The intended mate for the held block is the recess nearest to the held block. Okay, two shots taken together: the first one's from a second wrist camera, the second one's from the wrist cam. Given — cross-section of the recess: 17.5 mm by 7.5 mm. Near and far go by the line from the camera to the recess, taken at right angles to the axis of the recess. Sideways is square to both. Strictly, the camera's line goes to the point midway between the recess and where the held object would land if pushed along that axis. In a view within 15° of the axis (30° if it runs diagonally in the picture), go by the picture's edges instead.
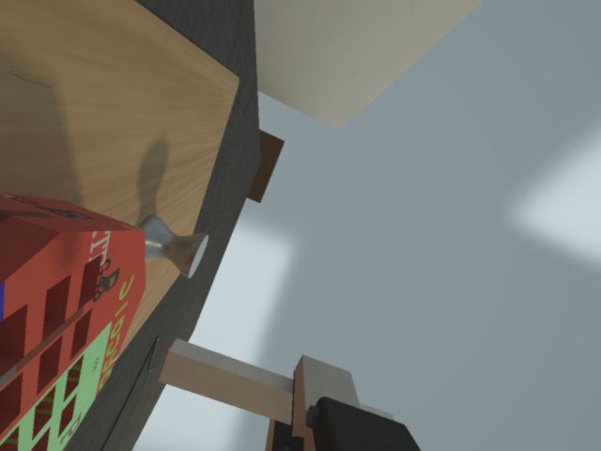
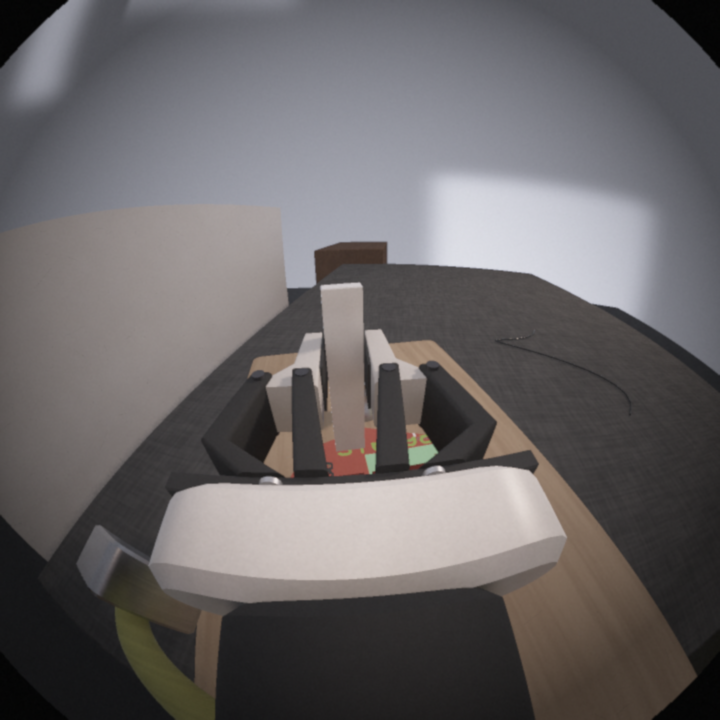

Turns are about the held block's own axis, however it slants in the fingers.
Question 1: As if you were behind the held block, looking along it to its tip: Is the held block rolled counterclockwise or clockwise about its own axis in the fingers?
counterclockwise
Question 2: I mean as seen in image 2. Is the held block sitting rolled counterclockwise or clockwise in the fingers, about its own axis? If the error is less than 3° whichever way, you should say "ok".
counterclockwise
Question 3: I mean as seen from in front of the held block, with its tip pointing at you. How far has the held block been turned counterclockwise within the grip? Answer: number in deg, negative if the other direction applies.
-5
